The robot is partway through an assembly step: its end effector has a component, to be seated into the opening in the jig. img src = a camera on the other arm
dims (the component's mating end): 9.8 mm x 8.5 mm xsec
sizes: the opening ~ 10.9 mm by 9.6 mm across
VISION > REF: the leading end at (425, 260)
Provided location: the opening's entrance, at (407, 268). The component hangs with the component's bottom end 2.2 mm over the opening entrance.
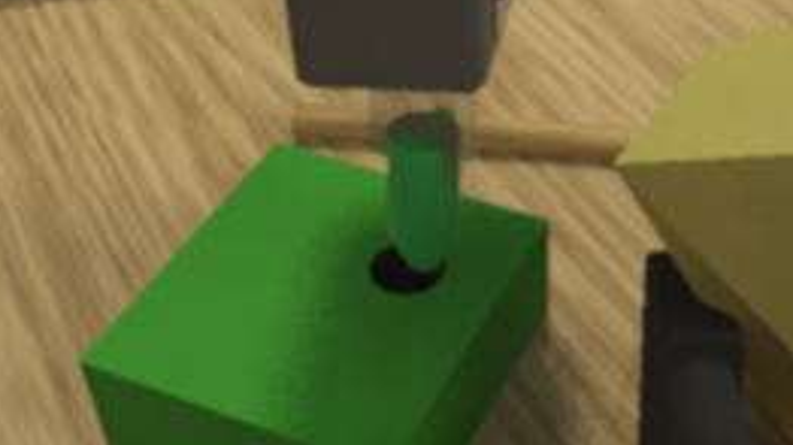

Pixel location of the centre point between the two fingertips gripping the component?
(412, 16)
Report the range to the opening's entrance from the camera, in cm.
17.1 cm
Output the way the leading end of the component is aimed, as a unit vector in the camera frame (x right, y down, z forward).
[-0.02, 0.80, 0.61]
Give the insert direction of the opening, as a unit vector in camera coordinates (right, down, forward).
[0.02, 0.73, 0.68]
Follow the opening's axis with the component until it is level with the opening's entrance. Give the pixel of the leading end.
(426, 273)
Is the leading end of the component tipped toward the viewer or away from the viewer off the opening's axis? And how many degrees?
Toward, 5°
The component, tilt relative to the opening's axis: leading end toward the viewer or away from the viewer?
Toward
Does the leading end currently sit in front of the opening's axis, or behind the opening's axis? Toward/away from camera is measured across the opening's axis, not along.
In front
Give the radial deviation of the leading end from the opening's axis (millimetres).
3 mm
